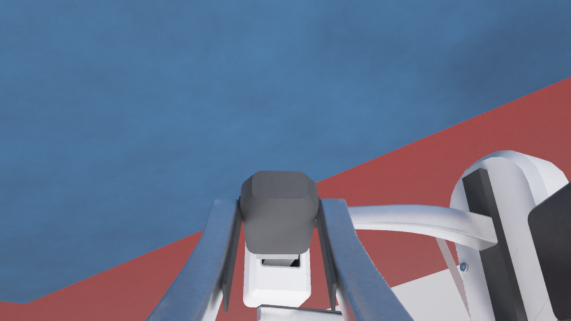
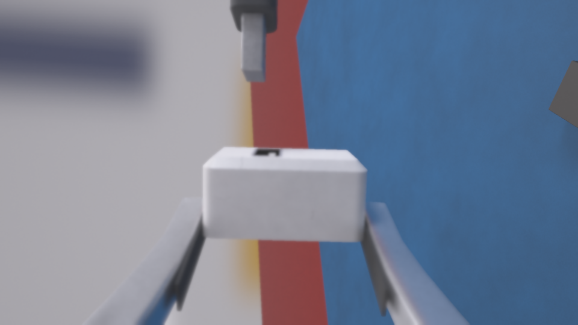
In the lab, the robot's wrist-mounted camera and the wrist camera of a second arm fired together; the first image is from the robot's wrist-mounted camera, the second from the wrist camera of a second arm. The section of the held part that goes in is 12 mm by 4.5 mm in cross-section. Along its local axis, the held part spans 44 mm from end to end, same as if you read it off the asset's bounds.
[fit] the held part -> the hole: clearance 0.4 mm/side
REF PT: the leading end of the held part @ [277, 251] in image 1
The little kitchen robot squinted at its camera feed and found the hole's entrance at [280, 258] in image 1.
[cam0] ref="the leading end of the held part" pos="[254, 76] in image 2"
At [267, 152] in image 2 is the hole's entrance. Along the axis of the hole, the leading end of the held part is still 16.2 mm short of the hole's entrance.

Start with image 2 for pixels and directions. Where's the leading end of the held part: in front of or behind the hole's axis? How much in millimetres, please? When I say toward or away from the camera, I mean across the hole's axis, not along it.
4.6 mm behind
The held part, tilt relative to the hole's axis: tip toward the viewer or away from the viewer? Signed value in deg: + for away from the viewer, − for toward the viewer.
-10.4
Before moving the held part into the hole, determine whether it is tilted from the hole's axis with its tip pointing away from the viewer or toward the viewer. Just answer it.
Toward
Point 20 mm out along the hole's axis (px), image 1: [294, 236]
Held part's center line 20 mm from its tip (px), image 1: [278, 226]
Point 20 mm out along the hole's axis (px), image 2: [269, 57]
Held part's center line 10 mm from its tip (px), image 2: [254, 31]
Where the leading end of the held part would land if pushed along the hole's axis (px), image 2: [252, 149]
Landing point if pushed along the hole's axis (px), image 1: [267, 268]
